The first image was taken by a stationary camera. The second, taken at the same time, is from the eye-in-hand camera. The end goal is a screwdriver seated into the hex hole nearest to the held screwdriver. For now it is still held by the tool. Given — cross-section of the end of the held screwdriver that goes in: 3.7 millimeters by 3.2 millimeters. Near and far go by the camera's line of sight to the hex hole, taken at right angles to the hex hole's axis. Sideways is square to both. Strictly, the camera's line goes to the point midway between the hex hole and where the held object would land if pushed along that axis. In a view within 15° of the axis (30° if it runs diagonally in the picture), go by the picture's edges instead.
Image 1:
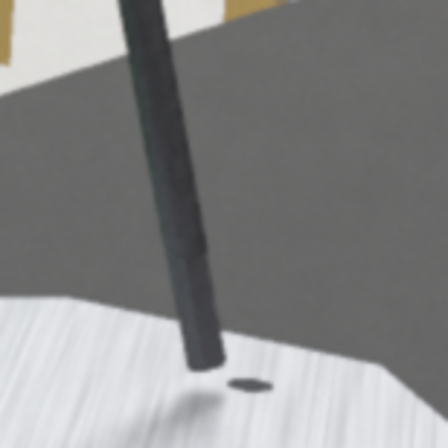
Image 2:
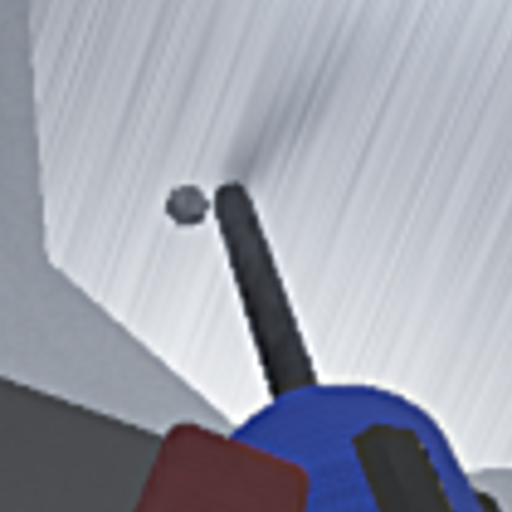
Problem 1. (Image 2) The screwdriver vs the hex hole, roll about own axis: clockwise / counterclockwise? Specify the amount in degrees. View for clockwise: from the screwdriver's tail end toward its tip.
Can't tell exactly from this view: probably between 11° clockwise and 19° counterclockwise. I'd look again from closer, or from another side.

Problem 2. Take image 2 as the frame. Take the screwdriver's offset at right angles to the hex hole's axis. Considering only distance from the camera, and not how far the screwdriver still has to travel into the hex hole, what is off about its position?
It is too close to the camera

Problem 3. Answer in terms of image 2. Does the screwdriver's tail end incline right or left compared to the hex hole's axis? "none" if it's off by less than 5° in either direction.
right

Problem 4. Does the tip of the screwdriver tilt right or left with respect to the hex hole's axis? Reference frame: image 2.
left
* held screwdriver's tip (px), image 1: [207, 367]
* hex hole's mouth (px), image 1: [250, 385]
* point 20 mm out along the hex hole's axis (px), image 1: [269, 157]
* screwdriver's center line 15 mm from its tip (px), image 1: [175, 195]
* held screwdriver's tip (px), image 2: [230, 198]
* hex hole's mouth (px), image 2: [187, 206]
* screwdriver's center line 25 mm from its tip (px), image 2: [266, 307]
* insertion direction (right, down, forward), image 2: [-0.01, -0.45, 0.90]
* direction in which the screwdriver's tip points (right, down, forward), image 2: [-0.24, -0.53, 0.81]
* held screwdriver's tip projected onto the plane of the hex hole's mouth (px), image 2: [233, 193]
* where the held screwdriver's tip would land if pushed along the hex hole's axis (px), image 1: [205, 390]

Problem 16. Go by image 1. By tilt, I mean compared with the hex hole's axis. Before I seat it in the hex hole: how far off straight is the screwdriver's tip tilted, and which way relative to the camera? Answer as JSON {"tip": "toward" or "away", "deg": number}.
{"tip": "toward", "deg": 2}
